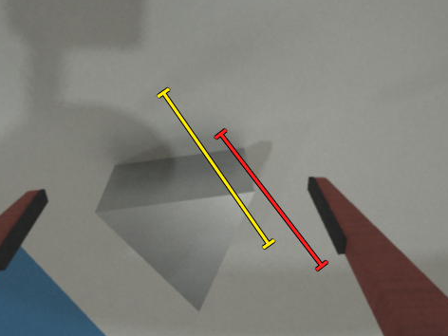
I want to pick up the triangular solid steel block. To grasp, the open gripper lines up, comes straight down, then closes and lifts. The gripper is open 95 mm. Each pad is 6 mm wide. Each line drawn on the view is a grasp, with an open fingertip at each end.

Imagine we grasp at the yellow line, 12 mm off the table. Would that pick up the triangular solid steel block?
No
